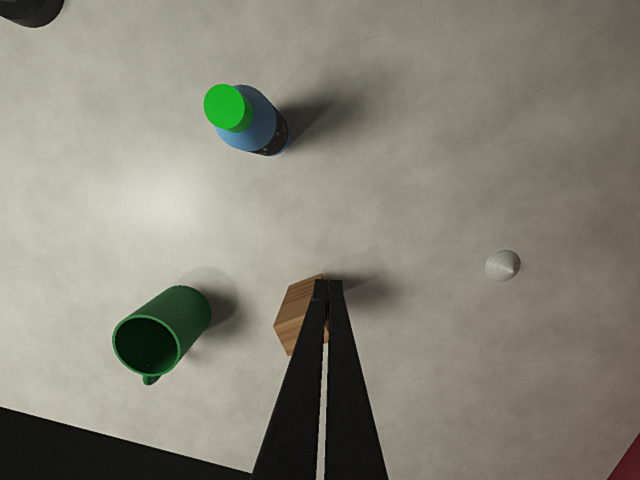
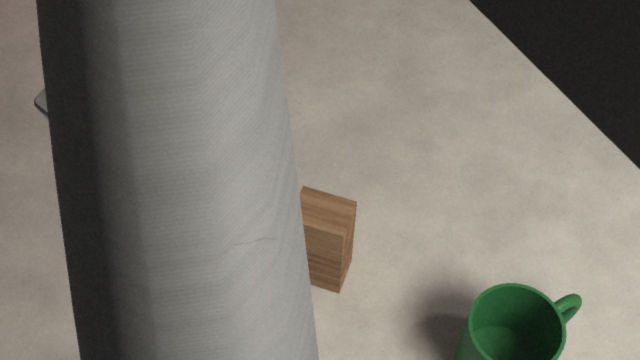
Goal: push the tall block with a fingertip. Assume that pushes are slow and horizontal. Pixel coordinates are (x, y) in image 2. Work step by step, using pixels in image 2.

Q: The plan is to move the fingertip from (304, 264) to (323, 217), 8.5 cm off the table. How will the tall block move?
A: Center of mass: (321, 241)
The push is 8.5 cm up, and the edge of the base is 1.7 cm past the center of mass.
Tipping takes table friction over about 0.2, and most tables have more.
Answer: It starts to tip over.
